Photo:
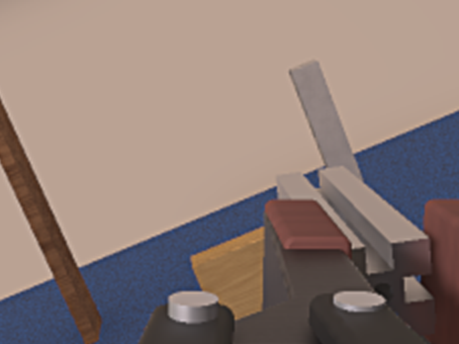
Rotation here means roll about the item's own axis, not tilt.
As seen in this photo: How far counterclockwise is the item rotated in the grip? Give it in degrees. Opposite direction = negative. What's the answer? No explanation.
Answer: 8
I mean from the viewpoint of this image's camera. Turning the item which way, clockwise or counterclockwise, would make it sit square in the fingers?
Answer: Clockwise
